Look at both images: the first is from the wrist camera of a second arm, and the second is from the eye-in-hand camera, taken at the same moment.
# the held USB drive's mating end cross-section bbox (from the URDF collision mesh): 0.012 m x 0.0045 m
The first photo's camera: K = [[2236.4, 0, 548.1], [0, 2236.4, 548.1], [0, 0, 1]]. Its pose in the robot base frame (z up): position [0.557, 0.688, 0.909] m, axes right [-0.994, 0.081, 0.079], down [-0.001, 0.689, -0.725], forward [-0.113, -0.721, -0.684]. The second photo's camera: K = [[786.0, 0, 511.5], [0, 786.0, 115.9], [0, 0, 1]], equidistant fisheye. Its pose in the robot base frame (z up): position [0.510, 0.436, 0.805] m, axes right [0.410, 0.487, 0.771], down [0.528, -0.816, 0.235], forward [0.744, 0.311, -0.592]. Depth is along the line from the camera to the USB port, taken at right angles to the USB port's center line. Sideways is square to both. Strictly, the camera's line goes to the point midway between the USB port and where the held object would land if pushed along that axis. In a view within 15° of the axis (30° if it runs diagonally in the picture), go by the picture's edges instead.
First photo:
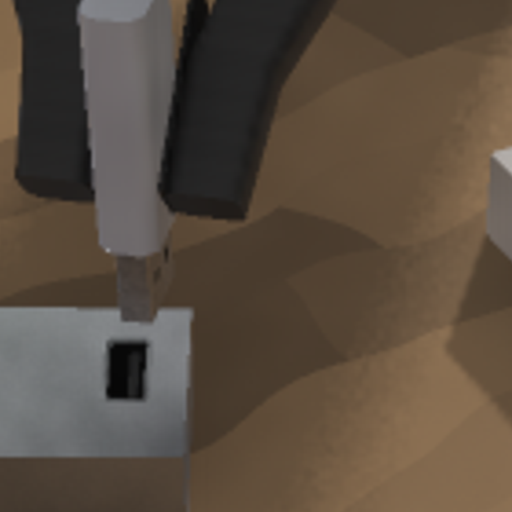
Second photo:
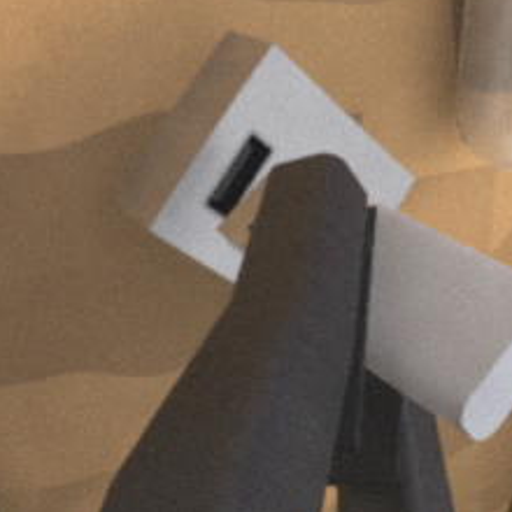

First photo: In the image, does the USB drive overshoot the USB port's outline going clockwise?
Yes.
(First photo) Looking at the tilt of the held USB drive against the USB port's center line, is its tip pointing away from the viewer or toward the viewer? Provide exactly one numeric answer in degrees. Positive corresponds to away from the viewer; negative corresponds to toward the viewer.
-2
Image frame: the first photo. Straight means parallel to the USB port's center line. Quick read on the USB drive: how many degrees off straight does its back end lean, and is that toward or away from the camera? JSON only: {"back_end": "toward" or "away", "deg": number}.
{"back_end": "away", "deg": 2}
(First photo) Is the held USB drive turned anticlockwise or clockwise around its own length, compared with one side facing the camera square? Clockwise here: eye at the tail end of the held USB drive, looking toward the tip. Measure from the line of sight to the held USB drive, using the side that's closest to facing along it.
Clockwise
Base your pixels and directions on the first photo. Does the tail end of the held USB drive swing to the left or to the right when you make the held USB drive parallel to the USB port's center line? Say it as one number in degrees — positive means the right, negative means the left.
1
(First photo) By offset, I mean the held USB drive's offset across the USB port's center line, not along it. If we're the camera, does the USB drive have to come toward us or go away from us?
toward us
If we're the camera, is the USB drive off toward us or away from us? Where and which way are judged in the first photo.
away from us
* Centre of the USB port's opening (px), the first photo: (127, 369)
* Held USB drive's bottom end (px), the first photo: (147, 298)
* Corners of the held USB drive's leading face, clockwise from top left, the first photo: (142, 271), (174, 275), (153, 325), (120, 321)
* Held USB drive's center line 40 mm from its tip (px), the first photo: (127, 33)
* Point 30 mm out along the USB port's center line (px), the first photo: (115, 188)
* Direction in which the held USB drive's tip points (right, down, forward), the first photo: [-0.06, 0.75, 0.66]
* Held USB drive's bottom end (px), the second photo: (253, 205)
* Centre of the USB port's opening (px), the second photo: (239, 176)
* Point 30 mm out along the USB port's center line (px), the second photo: (373, 248)
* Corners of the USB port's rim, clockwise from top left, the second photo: (252, 132), (273, 150), (227, 220), (205, 204)
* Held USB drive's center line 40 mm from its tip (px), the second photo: (472, 341)
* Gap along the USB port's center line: 10.3 mm
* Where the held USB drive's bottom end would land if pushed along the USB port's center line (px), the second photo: (215, 182)
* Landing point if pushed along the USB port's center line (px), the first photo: (150, 357)
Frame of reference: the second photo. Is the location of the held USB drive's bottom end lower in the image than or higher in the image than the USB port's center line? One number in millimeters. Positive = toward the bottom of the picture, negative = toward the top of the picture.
2.5
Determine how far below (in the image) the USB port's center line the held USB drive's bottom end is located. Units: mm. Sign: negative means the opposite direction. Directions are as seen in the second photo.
2.5
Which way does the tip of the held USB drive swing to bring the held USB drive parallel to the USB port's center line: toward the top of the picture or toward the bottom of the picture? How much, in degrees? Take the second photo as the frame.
Down, 2 deg
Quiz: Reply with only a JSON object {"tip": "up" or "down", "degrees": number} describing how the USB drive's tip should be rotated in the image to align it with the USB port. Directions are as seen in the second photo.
{"tip": "down", "degrees": 2}
